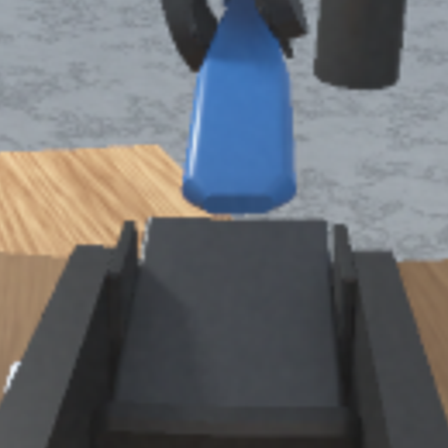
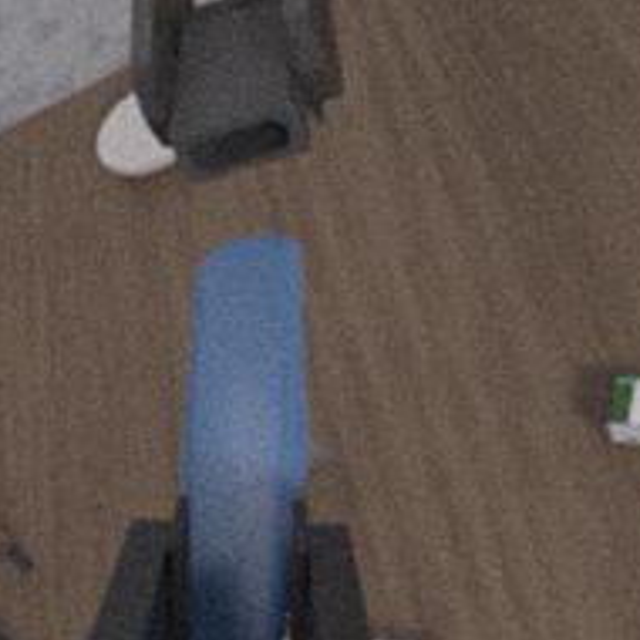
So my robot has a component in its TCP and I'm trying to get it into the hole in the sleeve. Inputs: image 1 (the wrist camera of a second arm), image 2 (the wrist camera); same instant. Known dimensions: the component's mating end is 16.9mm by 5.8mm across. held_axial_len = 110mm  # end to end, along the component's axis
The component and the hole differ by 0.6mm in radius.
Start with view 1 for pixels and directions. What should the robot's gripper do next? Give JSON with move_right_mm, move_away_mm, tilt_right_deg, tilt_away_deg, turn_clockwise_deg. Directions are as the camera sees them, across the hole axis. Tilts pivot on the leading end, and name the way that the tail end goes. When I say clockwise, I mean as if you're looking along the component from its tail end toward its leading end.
{"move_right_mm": 0.1, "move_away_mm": -4.8, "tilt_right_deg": 0, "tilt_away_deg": 0, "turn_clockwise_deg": -2}

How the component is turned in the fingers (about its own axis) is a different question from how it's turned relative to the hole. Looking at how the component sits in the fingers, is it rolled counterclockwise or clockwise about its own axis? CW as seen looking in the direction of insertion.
Counterclockwise
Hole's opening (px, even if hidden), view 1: (236, 253)
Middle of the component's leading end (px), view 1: (237, 204)
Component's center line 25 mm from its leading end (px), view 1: (241, 125)
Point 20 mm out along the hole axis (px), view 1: (239, 175)
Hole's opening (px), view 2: (239, 145)
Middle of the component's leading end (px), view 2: (249, 245)
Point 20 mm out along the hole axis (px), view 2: (236, 226)
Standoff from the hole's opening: 19.7 mm
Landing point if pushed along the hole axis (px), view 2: (251, 165)
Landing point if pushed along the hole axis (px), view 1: (234, 283)

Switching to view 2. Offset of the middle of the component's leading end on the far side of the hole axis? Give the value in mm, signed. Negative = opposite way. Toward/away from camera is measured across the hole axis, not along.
4.4

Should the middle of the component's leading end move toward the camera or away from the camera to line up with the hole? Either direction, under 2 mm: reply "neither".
Toward
